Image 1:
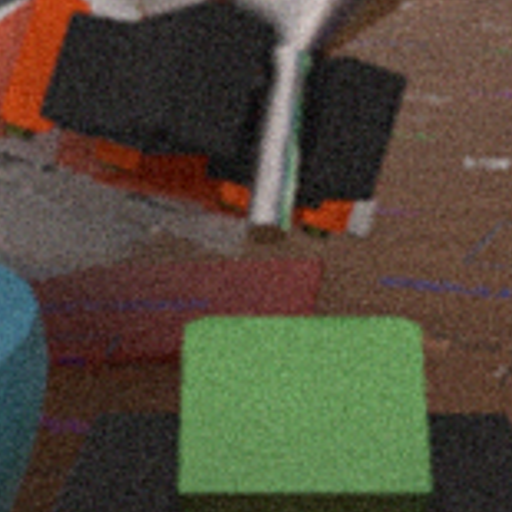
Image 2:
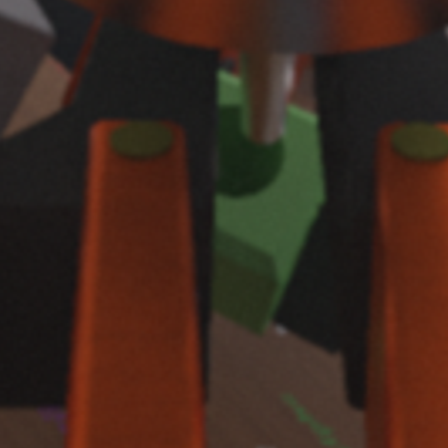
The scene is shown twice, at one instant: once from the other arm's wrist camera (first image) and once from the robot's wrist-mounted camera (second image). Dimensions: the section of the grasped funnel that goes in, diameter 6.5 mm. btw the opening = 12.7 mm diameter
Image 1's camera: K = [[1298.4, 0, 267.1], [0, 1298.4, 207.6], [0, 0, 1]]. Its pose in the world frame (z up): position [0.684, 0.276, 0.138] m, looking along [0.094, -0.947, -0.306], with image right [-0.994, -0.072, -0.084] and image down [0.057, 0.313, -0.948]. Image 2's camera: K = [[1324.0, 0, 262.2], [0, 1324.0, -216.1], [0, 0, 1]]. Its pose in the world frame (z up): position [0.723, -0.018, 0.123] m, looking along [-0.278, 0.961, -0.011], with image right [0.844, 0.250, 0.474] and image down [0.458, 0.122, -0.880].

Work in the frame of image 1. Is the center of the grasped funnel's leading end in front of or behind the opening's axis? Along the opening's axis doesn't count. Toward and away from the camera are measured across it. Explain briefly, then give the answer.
Image 1: tip at [267, 234], opening at [300, 351]
Image 2: tip at [263, 122], opening at [234, 149]
Let g be the gap along the axis, d the offset away from image 1's camera, and s the offset to the right in image 1
s ≈ -3.7 mm
In image 1 it looks 13.8 mm out along the axis: 0.91 g - 0.42 d - 0.01 s = 13.8
In image 2 it looks 3.6 mm out along the axis: 0.46 g - 0.86 d + 0.24 s = 3.6
Solving: g = 16.9 mm, d = 3.8 mm
So: Behind
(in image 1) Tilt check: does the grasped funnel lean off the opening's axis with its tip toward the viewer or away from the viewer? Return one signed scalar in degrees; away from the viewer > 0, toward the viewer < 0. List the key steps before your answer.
Tip at [267, 234]
30 mm back along its center line: [288, 39]
If it were straight, that would be at [267, 35]
The difference has a component of 3.4 px away from the viewer
At about 4.83 px/mm, that's 3.4 / 4.83 = 0.7 mm
Its rear end leans asin(0.7 / 30) = 1° that way, so its tip points toward the viewer
So: -1
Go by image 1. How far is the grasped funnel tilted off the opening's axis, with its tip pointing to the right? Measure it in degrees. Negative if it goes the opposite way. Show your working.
Tip at [267, 234]
30 mm back along its center line: [288, 39]
If it were straight, that would be at [267, 35]
The difference has a component of 21.5 px to the right
At about 7.64 px/mm, that's 21.5 / 7.64 = 2.8 mm
Its rear end leans asin(2.8 / 30) = 5° that way, so its tip points to the left
So: -5
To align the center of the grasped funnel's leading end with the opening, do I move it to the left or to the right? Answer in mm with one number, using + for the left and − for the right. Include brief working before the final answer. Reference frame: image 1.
Tip at [267, 234], opening at [300, 351]
Gap along the axis ≈ 17.0 mm
Pushed straight in, it lands at [267, 365]
Its miss has a component of 33.6 px to the left
Scale that way ≈ 9.05 px/mm
Offset = 33.6 / 9.05 = 3.7 mm
So: -3.7
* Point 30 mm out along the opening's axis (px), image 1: [297, 125]
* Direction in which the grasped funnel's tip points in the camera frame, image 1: [-0.09, 0.84, -0.54]
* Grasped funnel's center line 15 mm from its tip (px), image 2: [267, 51]
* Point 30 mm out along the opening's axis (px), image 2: [262, 22]
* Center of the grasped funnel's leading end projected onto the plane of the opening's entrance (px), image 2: [246, 189]
